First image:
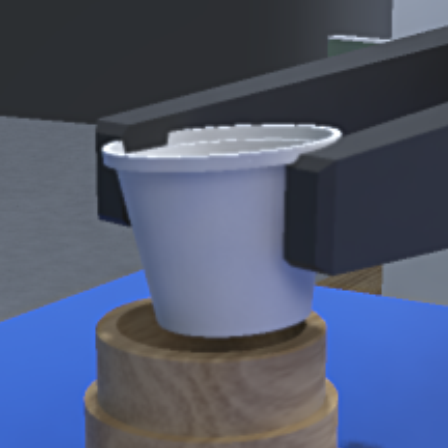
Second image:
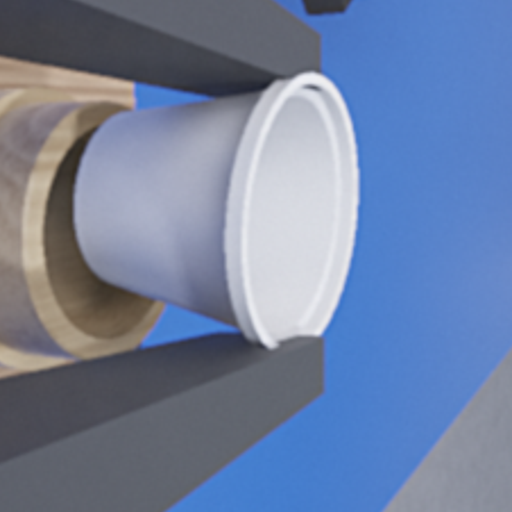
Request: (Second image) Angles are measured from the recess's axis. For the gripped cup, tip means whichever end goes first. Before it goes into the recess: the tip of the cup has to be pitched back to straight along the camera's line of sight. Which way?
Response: Away from the lens

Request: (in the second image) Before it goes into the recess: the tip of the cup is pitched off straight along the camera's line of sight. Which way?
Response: Toward the lens

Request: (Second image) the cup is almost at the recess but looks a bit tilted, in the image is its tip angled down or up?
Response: its tip is angled up.

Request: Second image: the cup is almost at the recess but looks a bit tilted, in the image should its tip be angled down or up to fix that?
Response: its tip should be angled down.

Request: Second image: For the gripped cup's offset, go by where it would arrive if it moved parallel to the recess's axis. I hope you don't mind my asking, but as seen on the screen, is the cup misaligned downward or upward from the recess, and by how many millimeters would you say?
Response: Upward, 4 mm
